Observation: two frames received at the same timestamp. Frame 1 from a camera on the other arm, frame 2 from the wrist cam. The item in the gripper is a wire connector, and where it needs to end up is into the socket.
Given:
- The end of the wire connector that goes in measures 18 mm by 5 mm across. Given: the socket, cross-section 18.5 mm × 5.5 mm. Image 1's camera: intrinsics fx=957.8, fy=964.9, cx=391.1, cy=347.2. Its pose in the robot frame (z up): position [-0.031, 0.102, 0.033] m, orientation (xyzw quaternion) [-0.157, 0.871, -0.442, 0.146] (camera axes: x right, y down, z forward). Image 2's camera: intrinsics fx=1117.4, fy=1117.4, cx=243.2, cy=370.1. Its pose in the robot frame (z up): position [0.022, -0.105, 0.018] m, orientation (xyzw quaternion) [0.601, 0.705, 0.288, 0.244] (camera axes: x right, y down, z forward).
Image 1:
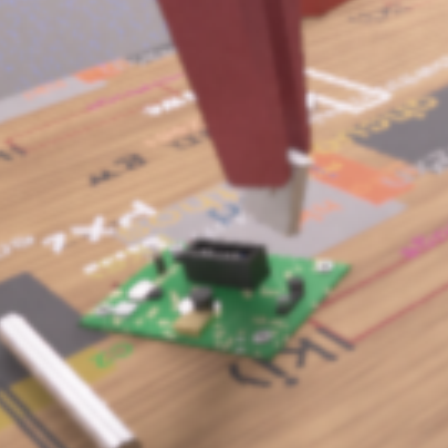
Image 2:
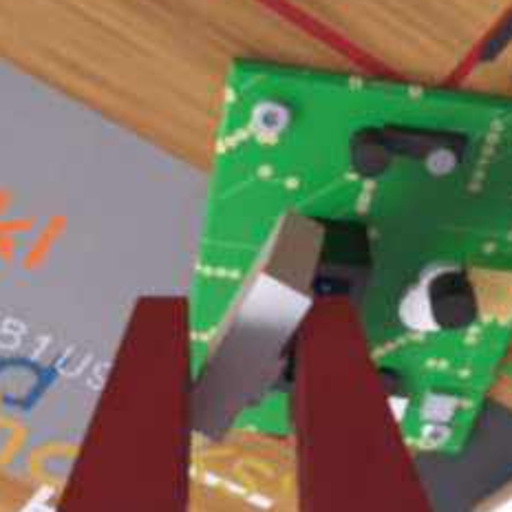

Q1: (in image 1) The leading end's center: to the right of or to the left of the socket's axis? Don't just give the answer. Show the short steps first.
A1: Leading end at (270, 223), socket at (221, 248)
Gap along the axis ≈ 4.5 mm
Pushed straight in, it lands at (273, 238)
Its miss has a component of 52.3 px right
Scale that way ≈ 3.74 px/mm
Offset = 52.3 / 3.74 = 14.0 mm
So: right

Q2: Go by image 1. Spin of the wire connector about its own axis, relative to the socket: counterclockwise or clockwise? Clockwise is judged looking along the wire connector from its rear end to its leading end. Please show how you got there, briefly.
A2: Across its leading end, its midline runs from (247, 210) to (293, 236)
Matched to the socket, that would run from (241, 213) to (299, 234)
So it's rolled about 17° clockwise
So: clockwise

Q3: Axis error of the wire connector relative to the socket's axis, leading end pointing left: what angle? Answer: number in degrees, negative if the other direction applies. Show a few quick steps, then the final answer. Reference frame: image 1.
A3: Leading end at (270, 223)
10 mm back along its center line: (274, 188)
If it were straight, that would be at (263, 189)
The difference has a component of 11.9 px right
At about 3.83 px/mm, that's 11.9 / 3.83 = 3.1 mm
Its rear end leans asin(3.1 / 10) = 18° that way, so its leading end points left
So: 18

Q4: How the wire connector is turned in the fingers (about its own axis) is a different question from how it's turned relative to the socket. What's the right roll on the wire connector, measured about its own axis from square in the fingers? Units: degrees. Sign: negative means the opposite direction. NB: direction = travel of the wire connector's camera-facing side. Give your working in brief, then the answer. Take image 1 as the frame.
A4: Across its leading end, its midline runs from (247, 210) to (293, 236)
Square in the fingers, that would run from (238, 214) to (301, 232)
So it's rolled about 28° left
So: -28

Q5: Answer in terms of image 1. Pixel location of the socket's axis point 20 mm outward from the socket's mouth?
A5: (205, 180)

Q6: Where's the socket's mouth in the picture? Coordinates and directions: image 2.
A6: (316, 332)

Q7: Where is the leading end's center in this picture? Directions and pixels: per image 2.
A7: (269, 279)

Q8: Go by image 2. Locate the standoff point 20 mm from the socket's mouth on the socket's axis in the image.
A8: (324, 451)

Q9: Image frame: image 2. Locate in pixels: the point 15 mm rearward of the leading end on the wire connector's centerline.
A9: (249, 337)

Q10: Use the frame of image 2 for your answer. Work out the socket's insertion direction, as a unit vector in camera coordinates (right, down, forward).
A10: [0.00, -0.70, 0.72]

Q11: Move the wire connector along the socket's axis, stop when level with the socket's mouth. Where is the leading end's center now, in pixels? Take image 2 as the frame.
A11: (268, 254)
